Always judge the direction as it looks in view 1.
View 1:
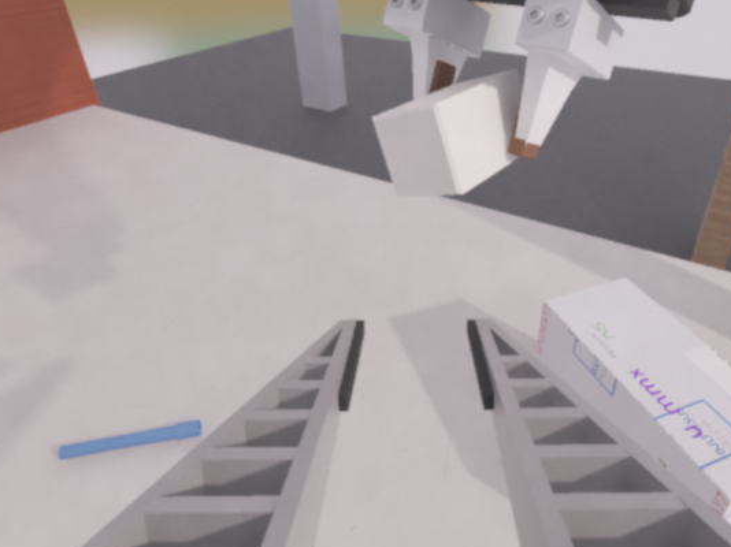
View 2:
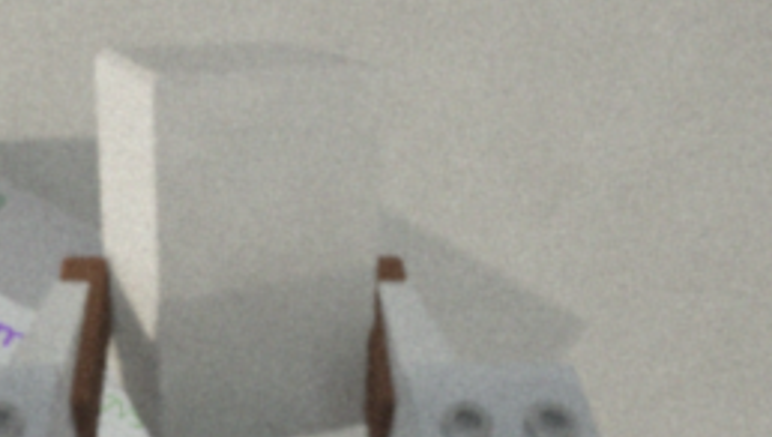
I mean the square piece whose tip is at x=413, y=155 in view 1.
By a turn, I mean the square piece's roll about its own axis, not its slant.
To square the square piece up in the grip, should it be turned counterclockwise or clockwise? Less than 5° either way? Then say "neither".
Clockwise

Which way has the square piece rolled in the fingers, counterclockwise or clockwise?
Counterclockwise
